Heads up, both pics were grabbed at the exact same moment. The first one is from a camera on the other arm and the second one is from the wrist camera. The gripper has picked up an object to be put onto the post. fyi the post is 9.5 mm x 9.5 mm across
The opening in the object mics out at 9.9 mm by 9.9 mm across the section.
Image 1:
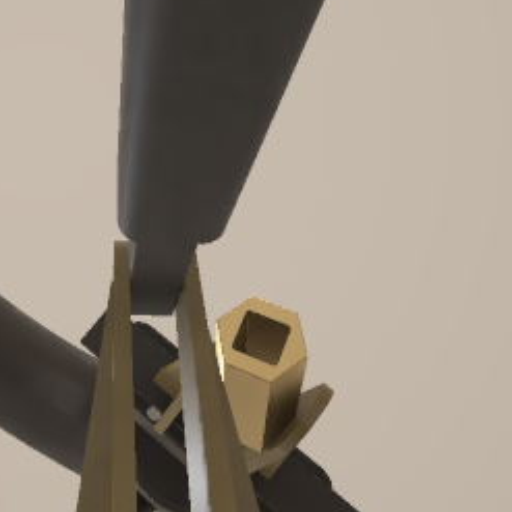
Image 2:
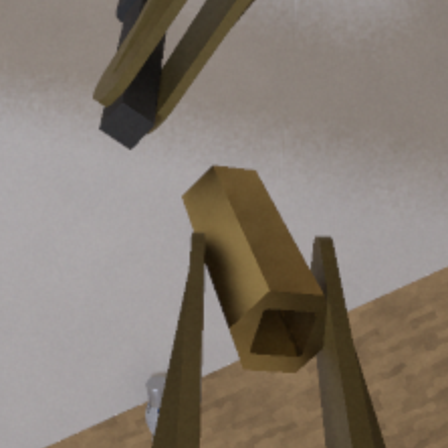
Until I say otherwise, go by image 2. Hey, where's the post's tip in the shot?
[126, 126]
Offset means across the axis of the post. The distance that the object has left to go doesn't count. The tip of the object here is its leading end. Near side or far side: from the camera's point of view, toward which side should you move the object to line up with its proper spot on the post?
Near side
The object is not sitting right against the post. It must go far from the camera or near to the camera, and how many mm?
Near to the camera, by 9 mm.
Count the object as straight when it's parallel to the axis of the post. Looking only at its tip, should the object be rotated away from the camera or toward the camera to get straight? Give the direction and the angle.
Toward the camera, 8°
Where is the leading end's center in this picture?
[224, 200]
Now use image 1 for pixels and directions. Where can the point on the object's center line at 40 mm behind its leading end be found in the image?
[254, 406]
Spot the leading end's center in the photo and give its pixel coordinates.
[261, 337]
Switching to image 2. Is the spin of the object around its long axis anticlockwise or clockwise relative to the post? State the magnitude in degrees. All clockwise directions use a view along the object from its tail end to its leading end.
anticlockwise, 25 degrees
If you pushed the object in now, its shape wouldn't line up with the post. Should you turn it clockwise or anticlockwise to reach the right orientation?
Turn it clockwise.
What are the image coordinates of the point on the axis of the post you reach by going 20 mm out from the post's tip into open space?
[116, 180]
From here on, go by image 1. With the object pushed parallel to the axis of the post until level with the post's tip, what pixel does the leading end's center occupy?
[272, 325]
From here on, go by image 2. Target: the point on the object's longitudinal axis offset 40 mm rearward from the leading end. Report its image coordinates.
[277, 319]
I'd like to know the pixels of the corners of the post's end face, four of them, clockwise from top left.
[122, 101], [155, 124], [130, 150], [97, 128]
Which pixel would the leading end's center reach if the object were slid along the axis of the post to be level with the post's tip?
[224, 166]
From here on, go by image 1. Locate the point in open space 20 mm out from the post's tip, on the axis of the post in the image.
[144, 313]
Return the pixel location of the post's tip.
[149, 292]
